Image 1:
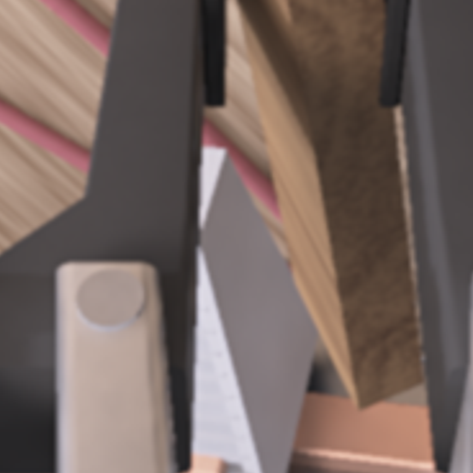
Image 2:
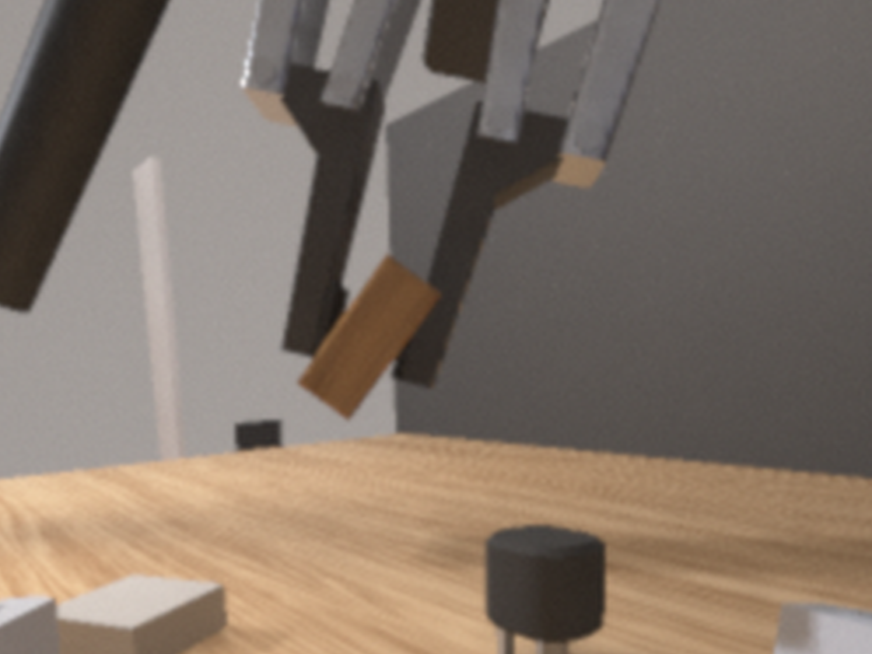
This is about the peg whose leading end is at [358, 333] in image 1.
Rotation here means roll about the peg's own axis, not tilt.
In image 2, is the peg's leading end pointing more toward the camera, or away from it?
toward
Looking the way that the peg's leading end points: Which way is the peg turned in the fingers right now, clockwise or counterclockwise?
counterclockwise
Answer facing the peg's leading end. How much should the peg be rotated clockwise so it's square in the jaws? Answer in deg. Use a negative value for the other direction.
-22
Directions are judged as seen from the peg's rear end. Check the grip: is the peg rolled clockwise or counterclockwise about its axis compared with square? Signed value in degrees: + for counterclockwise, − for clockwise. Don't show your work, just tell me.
+22
